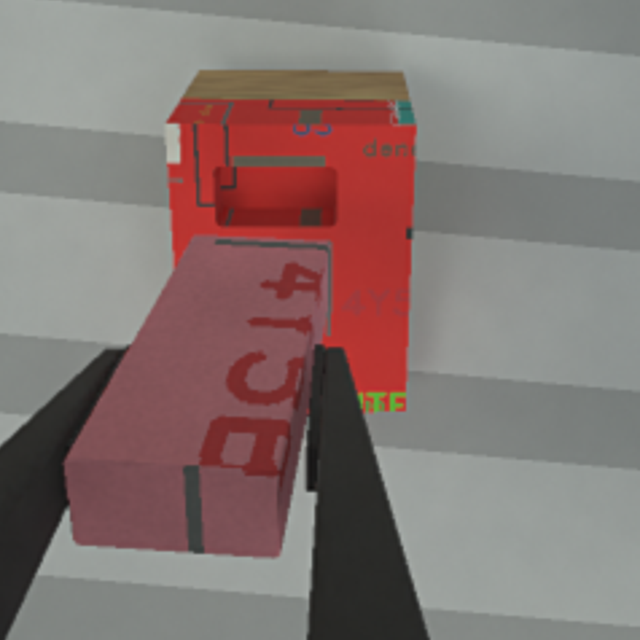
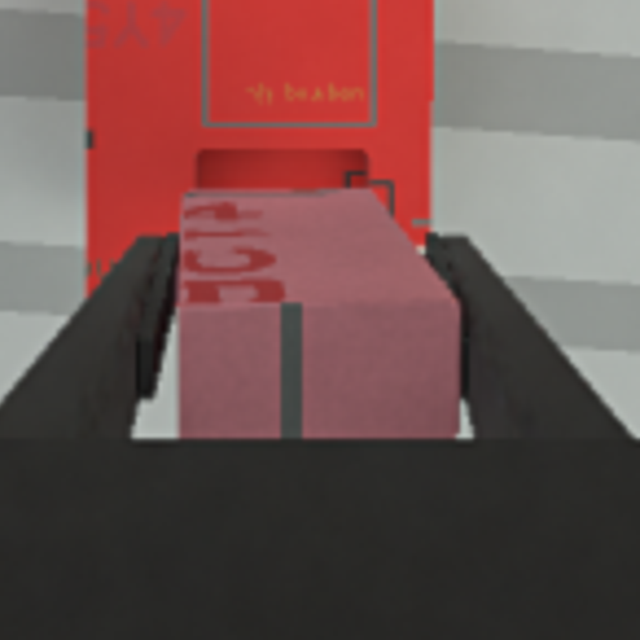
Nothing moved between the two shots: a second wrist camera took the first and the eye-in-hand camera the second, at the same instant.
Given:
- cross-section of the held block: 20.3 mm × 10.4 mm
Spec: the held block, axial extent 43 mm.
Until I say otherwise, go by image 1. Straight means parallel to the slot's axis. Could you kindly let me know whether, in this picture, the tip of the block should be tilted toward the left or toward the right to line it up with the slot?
The tip should be tilted toward the left.
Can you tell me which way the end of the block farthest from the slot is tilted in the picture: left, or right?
Left
